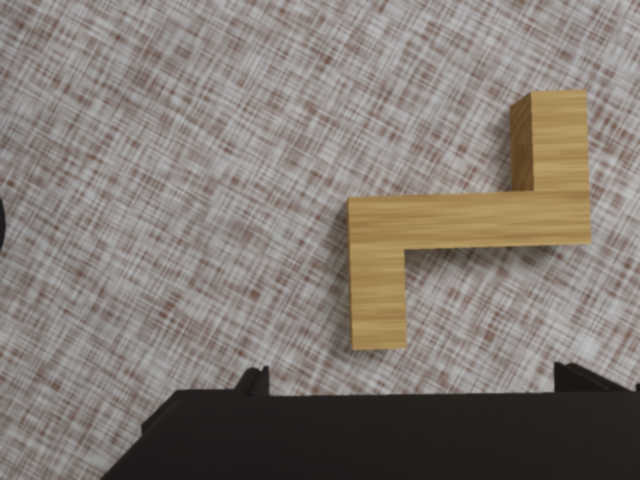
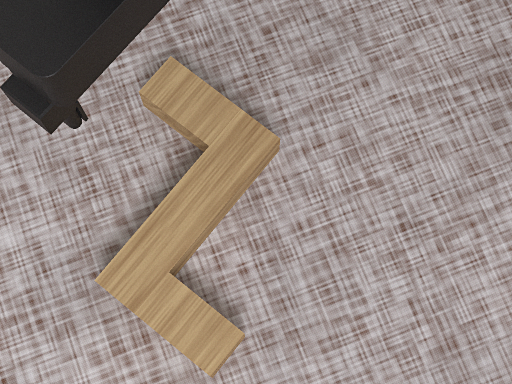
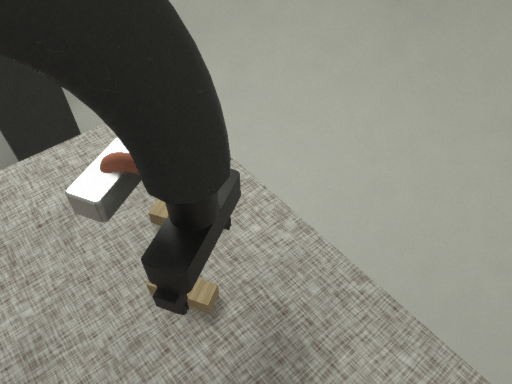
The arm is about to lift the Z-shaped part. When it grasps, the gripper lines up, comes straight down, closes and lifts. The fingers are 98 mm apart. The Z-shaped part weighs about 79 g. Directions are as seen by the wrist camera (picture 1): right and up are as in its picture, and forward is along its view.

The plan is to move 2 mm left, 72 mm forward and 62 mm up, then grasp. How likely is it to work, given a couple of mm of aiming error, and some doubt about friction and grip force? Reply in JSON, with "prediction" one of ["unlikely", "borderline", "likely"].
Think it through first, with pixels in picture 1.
Open fingertips: (284, 220) and (463, 216)
Their height above the table: 7 mm
Way in: a finger hits the Z-shaped part at (474, 201).
Answer: {"prediction": "unlikely"}
